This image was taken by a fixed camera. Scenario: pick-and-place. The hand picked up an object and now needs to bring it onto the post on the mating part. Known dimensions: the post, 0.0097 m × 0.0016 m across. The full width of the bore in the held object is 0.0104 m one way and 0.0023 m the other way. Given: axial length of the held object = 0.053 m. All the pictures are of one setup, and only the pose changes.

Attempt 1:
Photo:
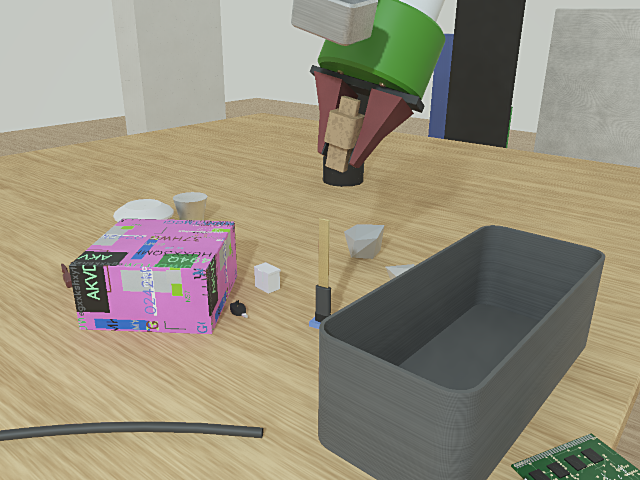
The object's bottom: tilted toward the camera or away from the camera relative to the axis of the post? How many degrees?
Away, 5°
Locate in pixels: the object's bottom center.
[336, 168]
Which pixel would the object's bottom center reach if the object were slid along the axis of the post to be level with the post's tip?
[334, 224]

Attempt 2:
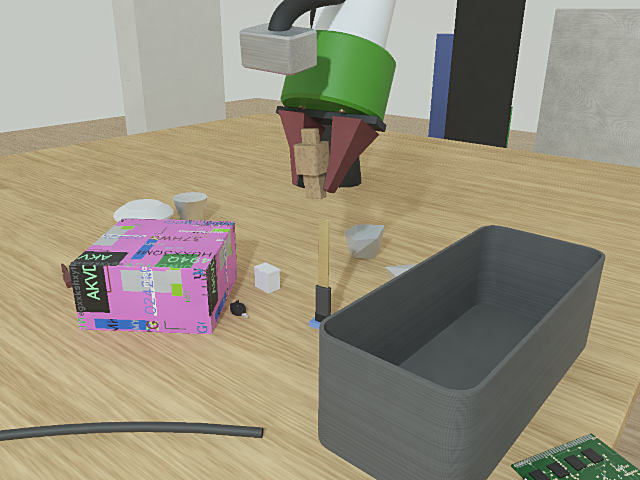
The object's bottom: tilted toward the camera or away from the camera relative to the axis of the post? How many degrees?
Toward, 3°
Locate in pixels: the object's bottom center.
[316, 197]
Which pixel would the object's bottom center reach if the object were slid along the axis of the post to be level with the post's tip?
[315, 220]

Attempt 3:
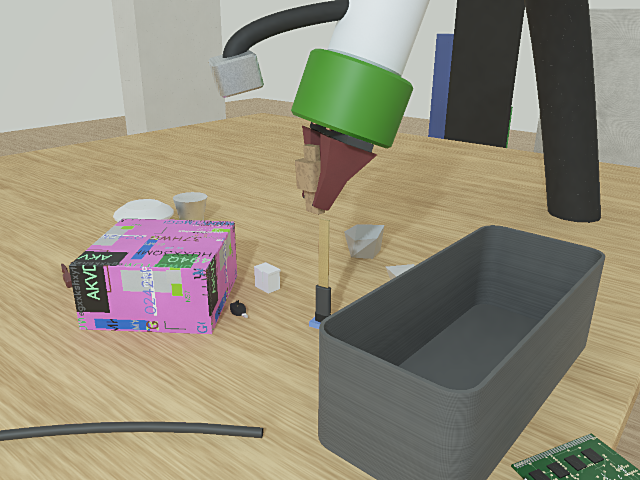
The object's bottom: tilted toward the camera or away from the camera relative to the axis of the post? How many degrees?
Toward, 1°
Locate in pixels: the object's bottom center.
[315, 212]
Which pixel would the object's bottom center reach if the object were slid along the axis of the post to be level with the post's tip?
[315, 219]

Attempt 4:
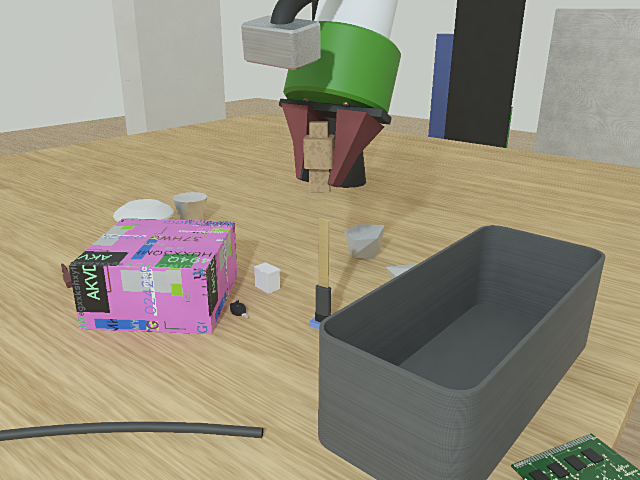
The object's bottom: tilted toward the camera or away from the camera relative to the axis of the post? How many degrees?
Toward, 1°
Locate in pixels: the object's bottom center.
[320, 191]
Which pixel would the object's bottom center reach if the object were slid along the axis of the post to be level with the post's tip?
[319, 222]

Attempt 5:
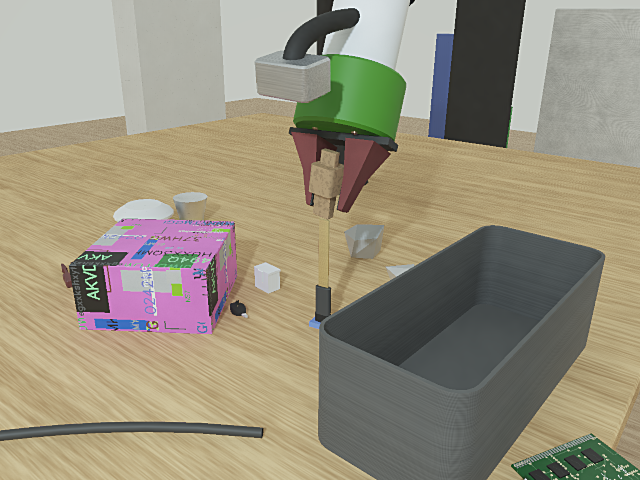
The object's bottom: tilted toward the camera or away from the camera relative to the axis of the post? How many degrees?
Away, 3°
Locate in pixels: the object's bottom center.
[322, 215]
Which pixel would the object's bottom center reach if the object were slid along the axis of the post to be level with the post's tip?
[322, 218]

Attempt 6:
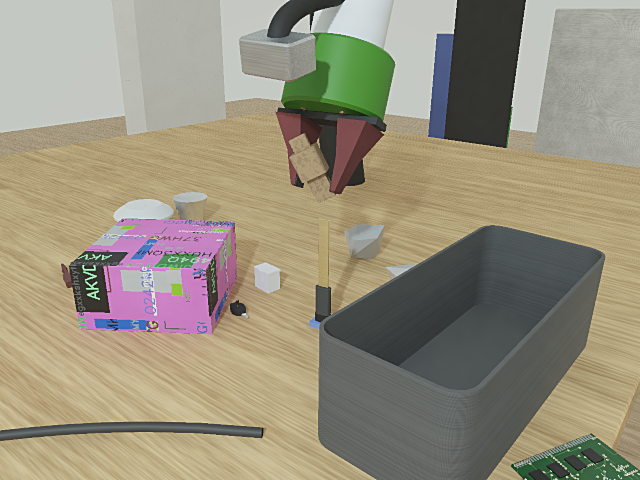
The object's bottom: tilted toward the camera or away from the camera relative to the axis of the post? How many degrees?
Toward, 7°
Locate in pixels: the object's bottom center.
[327, 198]
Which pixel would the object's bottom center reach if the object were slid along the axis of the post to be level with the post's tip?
[326, 219]

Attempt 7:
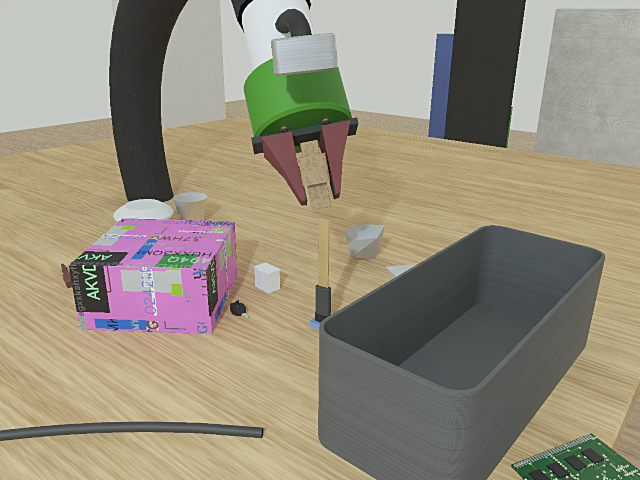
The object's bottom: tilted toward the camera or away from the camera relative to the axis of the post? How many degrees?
Toward, 12°
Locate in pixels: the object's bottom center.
[321, 207]
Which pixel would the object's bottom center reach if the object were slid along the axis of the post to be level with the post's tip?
[321, 218]

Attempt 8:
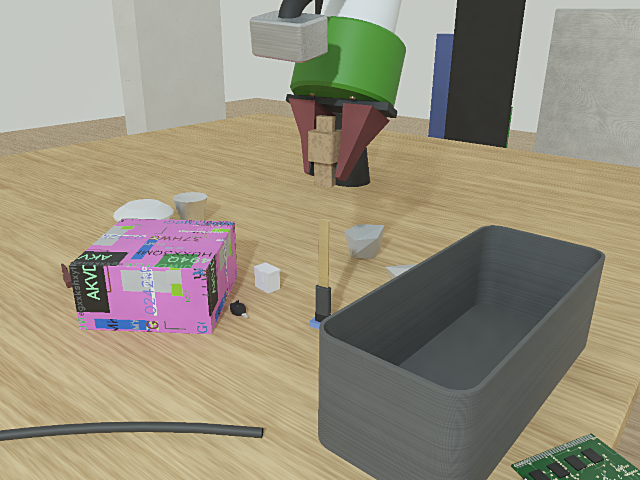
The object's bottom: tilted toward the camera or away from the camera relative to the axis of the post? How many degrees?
0°
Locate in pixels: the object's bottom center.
[324, 185]
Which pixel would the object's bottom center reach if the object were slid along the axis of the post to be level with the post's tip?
[324, 219]
